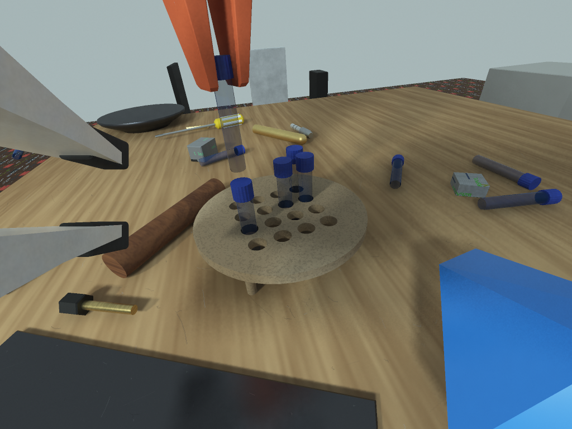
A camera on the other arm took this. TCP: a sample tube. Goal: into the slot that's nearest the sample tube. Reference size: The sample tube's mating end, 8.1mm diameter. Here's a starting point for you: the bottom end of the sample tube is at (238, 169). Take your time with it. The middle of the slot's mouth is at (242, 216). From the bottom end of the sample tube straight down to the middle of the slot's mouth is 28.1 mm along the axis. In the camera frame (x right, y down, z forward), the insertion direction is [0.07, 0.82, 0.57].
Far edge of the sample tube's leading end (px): (237, 166)
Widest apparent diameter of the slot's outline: 17 px
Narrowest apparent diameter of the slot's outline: 9 px
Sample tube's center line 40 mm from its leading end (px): (222, 82)
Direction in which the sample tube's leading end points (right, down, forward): [0.07, 0.82, 0.57]
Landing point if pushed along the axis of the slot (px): (246, 214)
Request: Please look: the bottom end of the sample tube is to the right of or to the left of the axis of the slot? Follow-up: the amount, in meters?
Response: Right, 0.0023 m
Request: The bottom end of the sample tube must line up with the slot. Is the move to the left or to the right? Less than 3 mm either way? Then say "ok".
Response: ok
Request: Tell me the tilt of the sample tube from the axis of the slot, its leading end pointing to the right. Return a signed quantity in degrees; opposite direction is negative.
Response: 0
